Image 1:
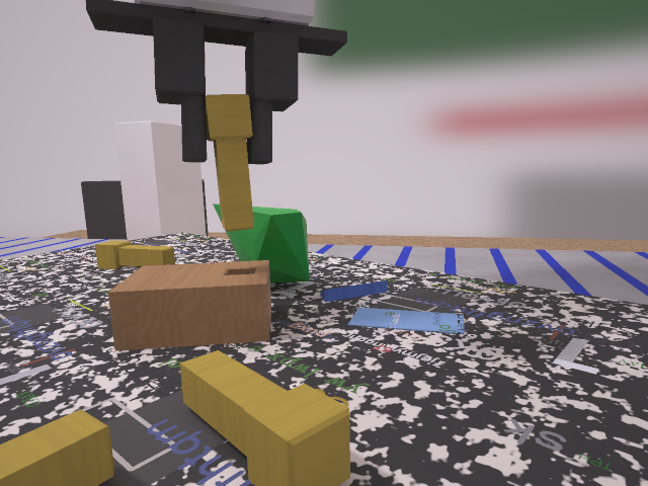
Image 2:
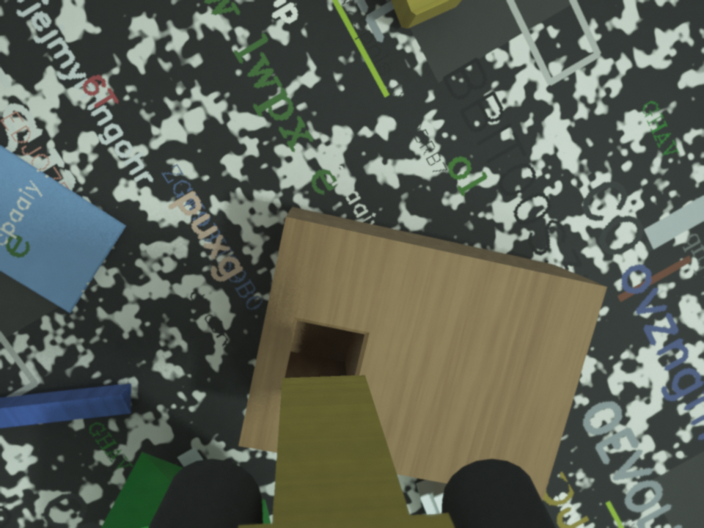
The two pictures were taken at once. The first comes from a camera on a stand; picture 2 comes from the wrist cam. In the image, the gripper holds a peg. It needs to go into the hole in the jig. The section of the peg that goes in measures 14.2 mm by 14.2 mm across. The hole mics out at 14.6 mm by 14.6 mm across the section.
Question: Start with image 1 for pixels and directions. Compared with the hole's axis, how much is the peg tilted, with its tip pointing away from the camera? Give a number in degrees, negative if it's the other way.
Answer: 0
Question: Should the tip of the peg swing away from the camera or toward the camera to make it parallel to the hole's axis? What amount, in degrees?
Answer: 0°
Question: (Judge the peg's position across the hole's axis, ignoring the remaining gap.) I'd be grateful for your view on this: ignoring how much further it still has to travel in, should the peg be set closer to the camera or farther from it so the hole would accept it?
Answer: closer
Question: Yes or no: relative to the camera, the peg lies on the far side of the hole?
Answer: Yes
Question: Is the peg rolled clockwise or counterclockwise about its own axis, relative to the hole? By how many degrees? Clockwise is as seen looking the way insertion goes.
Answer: counterclockwise, 13°
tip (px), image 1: (238, 228)
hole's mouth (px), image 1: (240, 270)
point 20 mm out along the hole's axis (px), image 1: (238, 232)
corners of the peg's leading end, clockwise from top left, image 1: (224, 228), (248, 225), (252, 228), (227, 231)
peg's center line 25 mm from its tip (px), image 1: (233, 179)
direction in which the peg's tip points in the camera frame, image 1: [0.06, 0.98, 0.19]
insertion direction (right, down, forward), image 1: [0.03, 0.98, 0.18]
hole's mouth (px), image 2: (323, 361)
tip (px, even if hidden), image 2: (324, 413)
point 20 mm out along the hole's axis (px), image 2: (324, 399)
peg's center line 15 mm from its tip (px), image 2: (328, 456)
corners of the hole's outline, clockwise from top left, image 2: (296, 321), (365, 335), (349, 399), (282, 386)
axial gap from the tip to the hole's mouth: 0.0216 m
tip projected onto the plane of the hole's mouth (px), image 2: (323, 369)
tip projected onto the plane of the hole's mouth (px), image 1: (240, 269)
